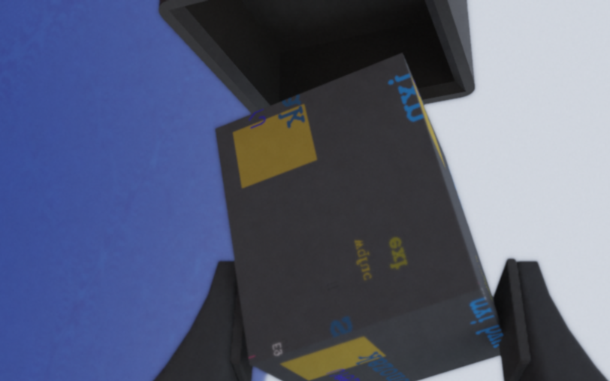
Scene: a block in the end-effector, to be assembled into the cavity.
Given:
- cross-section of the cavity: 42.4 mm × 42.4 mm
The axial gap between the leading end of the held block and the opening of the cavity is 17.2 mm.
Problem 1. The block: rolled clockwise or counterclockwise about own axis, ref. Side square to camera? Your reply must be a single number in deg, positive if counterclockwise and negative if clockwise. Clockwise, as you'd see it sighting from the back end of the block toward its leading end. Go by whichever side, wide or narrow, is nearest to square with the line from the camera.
11.5

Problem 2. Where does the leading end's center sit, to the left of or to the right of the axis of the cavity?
Right

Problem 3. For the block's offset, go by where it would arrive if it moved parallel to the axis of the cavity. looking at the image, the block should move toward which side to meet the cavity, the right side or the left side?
the left side

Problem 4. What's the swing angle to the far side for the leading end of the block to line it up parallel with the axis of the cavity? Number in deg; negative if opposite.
-7.8

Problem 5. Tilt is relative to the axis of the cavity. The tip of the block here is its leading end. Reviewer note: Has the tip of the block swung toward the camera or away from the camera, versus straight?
The tip has swung 7.8° away from the camera.

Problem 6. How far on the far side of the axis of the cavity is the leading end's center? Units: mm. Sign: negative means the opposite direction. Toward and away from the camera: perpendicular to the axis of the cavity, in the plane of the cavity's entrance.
5

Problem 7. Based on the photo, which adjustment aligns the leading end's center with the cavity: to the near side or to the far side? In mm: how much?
Near side, 5 mm

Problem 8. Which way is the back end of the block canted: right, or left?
It's canted right.

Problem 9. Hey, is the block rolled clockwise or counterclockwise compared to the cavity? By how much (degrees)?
Clockwise, 0.8 deg

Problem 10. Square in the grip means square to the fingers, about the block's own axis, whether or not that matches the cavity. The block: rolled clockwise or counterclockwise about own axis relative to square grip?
Counterclockwise
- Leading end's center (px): [340, 143]
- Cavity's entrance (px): [331, 54]
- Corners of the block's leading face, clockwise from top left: [214, 128], [402, 52], [445, 155], [292, 212]
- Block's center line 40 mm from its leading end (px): [386, 327]
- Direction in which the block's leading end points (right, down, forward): [-0.21, -0.85, 0.48]
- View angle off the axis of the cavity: 54.9 deg
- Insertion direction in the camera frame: [-0.02, -0.93, 0.37]
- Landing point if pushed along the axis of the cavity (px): [339, 70]
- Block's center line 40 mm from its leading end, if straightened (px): [342, 340]
